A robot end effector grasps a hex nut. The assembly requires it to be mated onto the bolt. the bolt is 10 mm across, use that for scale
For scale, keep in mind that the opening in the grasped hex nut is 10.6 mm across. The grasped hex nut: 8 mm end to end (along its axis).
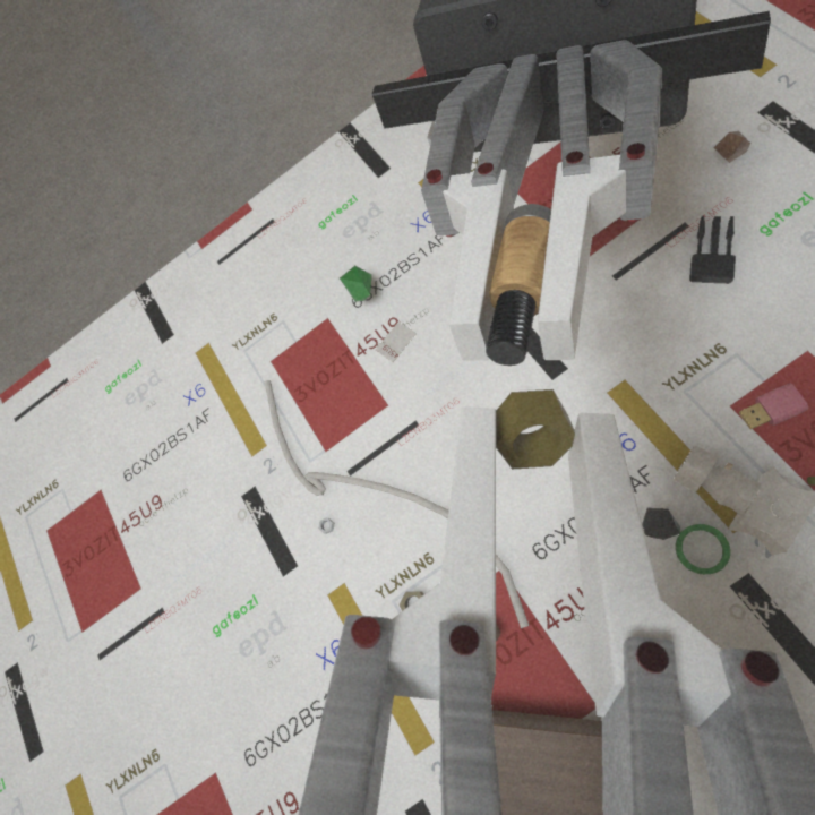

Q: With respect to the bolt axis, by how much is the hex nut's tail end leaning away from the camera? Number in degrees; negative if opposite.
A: -20

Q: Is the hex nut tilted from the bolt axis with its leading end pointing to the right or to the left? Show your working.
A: Leading end at [527, 416]
10 mm back along its center line: [538, 448]
If it were straight, that would be at [520, 455]
The difference has a component of 15.8 px to the right
At about 4.72 px/mm, that's 15.8 / 4.72 = 3.3 mm
Its tail end leans asin(3.3 / 10) = 19° that way, so its leading end points to the left
So: Left

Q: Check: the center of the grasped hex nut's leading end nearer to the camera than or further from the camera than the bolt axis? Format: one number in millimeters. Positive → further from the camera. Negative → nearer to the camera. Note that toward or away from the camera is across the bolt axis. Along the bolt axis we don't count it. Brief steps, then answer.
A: Leading end at [527, 416], bolt at [505, 355]
Gap along the axis ≈ 14.6 mm
Pushed straight on, it lands at [536, 364]
Its miss has a component of 3.4 px further from the camera
Scale that way ≈ 2.39 px/mm
Offset = 3.4 / 2.39 = 1.4 mm
So: 1.4

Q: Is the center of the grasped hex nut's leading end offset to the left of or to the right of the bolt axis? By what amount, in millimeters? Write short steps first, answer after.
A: Leading end at [527, 416], bolt at [505, 355]
Gap along the axis ≈ 14.6 mm
Pushed straight on, it lands at [536, 364]
Its miss has a component of 32.8 px to the right
Scale that way ≈ 4.27 px/mm
Offset = 32.8 / 4.27 = 7.7 mm
So: 7.7 mm right
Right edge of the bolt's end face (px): [525, 358]
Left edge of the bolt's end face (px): [485, 351]
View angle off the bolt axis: 55°
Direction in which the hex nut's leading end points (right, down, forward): [-0.08, -0.67, 0.74]
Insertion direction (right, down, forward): [0.25, -0.85, 0.46]
